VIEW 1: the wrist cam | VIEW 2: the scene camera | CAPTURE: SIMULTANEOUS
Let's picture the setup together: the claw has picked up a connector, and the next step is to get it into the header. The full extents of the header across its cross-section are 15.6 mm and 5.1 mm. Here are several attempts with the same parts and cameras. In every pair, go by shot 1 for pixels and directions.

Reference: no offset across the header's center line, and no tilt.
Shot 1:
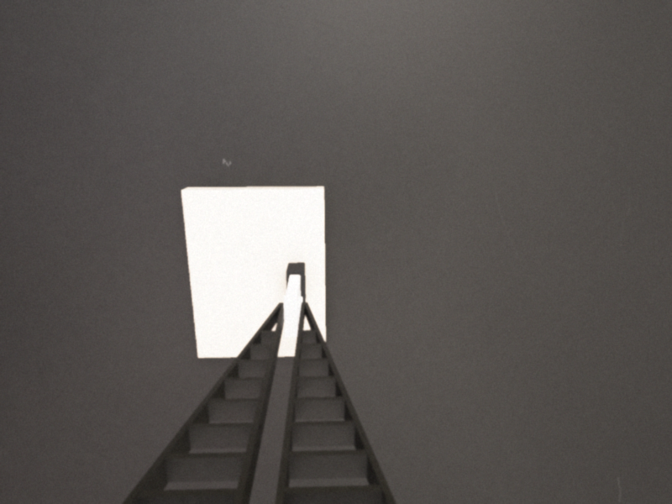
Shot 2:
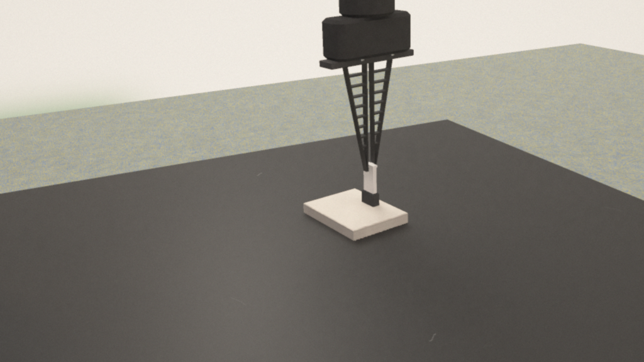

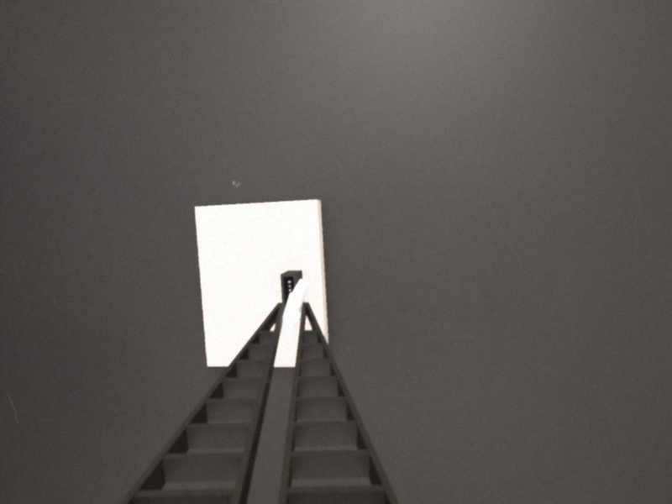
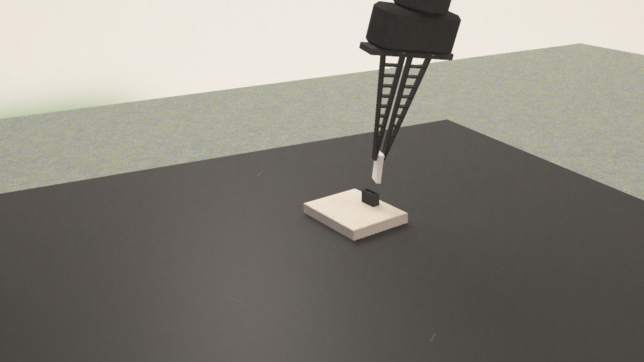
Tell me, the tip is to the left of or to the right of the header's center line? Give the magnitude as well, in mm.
Right, 7.6 mm

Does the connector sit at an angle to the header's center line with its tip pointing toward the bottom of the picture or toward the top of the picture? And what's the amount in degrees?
Up, 5 degrees

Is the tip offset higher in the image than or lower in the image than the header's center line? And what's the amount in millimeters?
Higher, 0.6 mm
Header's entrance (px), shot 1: x=289, y=292
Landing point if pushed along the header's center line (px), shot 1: x=304, y=292
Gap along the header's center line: 9.3 mm

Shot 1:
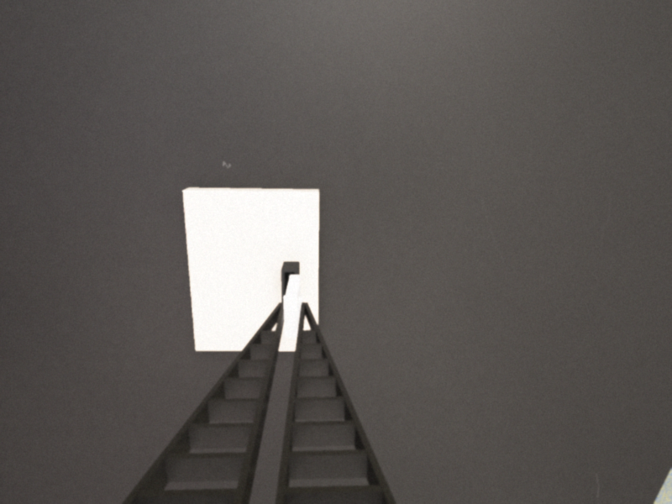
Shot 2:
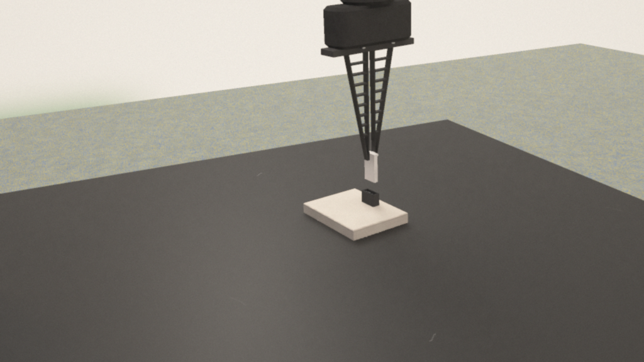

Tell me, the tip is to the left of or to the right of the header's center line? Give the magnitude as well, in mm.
Right, 2.9 mm

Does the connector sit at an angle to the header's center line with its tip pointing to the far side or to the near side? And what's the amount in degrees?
0 degrees

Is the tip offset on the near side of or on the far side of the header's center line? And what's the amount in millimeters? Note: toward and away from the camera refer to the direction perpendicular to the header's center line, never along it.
Near side, 3.2 mm
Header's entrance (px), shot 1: x=289, y=287
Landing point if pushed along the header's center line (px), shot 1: x=297, y=282
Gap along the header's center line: 10.1 mm

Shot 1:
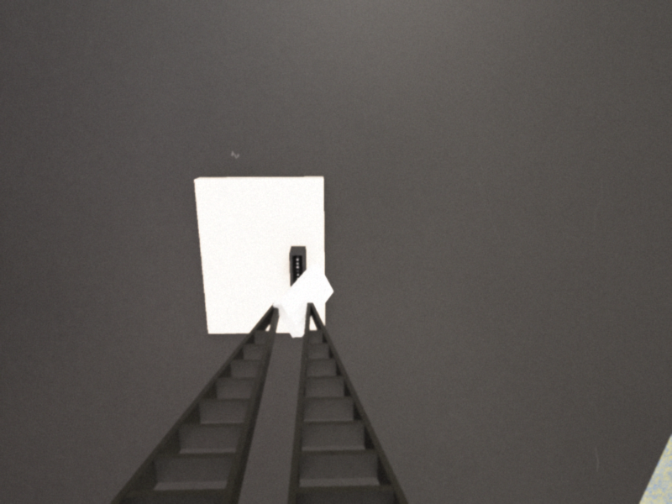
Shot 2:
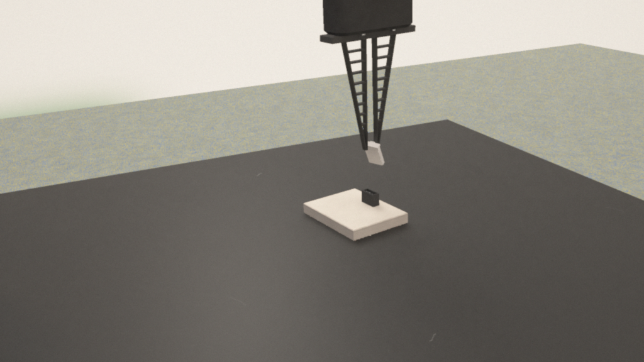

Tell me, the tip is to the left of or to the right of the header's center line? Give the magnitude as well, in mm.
Right, 11.8 mm

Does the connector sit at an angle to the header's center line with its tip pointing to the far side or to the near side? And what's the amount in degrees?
Near side, 24 degrees

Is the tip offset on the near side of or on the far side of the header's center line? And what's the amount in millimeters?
Near side, 6.3 mm
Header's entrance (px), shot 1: x=297, y=270
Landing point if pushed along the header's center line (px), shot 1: x=322, y=260
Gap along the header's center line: 26.1 mm

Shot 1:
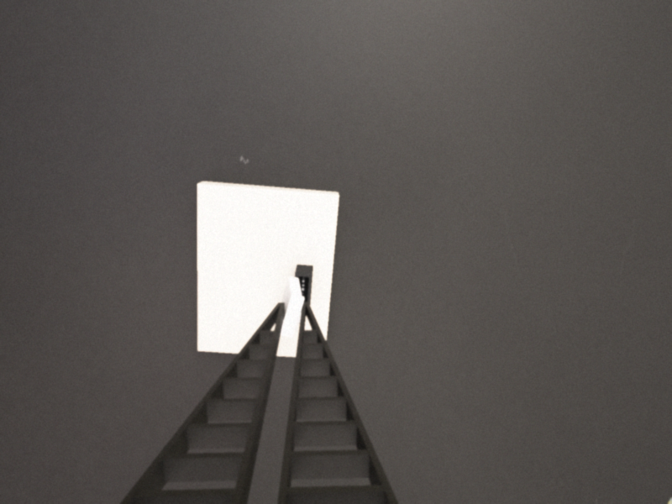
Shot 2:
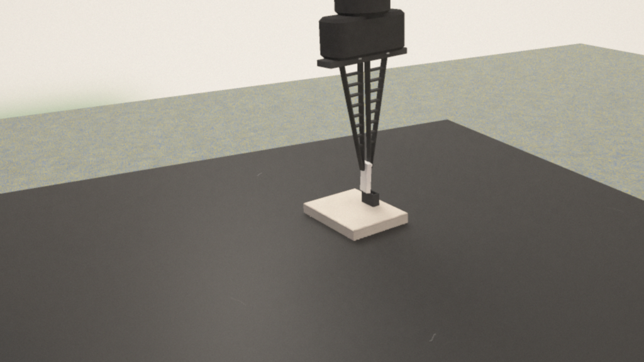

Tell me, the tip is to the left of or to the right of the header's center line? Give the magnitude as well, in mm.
Left, 6.0 mm

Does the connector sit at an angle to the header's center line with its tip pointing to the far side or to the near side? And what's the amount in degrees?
Far side, 4 degrees
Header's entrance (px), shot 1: x=302, y=292
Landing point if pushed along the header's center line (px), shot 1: x=289, y=291
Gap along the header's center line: 1.7 mm
